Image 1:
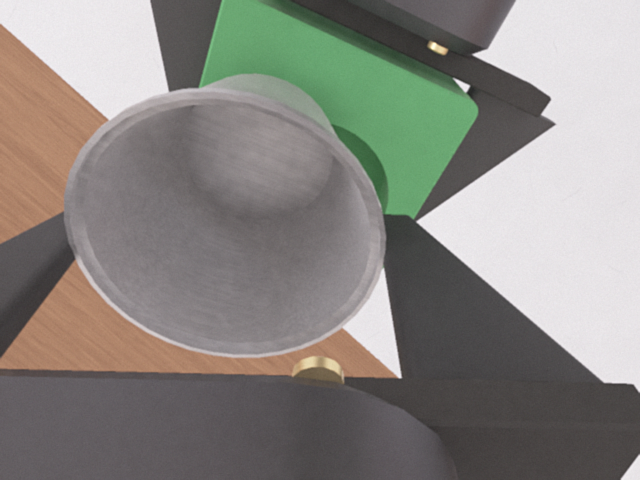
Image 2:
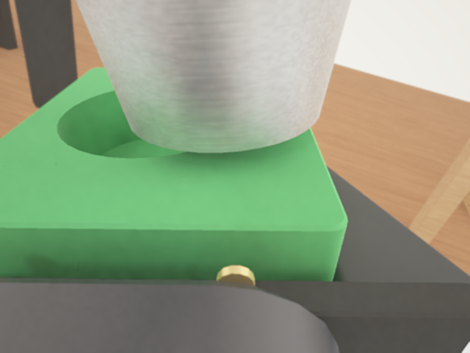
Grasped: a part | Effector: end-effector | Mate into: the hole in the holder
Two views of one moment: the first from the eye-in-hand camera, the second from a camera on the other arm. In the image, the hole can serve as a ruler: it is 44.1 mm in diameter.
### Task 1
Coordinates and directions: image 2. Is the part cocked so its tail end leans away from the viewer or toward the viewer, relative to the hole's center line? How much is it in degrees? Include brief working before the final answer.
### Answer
Leading end at (224, 108)
10 mm back along its center line: (221, 61)
If it were straight, that would be at (223, 61)
The difference has a component of 0.4 px away from the viewer
At about 1.43 px/mm, that's 0.4 / 1.43 = 0.3 mm
Its tail end leans asin(0.3 / 10) = 2° that way, so its leading end points toward the viewer
Answer: 2 deg away
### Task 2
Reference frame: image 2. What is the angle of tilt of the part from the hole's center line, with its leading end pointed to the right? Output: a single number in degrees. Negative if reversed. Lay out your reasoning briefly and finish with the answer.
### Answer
Leading end at (224, 108)
10 mm back along its center line: (221, 61)
If it were straight, that would be at (223, 61)
The difference has a component of 2.2 px to the left
At about 4.9 px/mm, that's 2.2 / 4.9 = 0.4 mm
Its tail end leans asin(0.4 / 10) = 2° that way, so its leading end points to the right
Answer: 2
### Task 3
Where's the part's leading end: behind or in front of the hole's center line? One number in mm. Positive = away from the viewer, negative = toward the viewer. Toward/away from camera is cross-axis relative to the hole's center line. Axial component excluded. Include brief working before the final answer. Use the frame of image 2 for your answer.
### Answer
Image 2: leading end at (224, 108), hole at (153, 113)
Image 1: leading end at (258, 154), hole at (311, 196)
Let g be the gap along the axis, d the offset away from image 2's camera, and s the offset to the right in image 2
s ≈ 16.3 mm
In image 2 it looks -0.4 mm out along the axis: 0.92 g + 0.38 d - 0.04 s = -0.4
In image 1 it looks -8.7 mm out along the axis: 0.45 g + 0.89 d - 0.07 s = -8.7
Solving: g = 4.8 mm, d = -10.9 mm
Answer: -10.9
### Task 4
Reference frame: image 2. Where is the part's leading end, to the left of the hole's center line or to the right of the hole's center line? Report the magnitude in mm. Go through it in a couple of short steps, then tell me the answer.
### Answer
Leading end at (224, 108), hole at (153, 113)
Gap along the axis ≈ 4.8 mm
Pushed straight in, it lands at (224, 127)
Its miss has a component of 69.2 px to the right
Scale that way ≈ 4.24 px/mm
Offset = 69.2 / 4.24 = 16.3 mm
Answer: 16.3 mm right
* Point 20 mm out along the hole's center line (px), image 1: (305, 232)
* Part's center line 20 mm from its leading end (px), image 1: (247, 190)
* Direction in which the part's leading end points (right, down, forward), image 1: [0.02, -0.56, 0.83]
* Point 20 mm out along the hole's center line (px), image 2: (141, 25)
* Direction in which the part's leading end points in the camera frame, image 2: [0.05, 0.84, 0.54]
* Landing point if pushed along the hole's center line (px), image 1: (261, 147)
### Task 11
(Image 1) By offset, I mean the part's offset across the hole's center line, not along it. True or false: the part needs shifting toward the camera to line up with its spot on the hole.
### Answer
False
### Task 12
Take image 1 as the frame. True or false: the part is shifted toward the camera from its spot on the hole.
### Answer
True
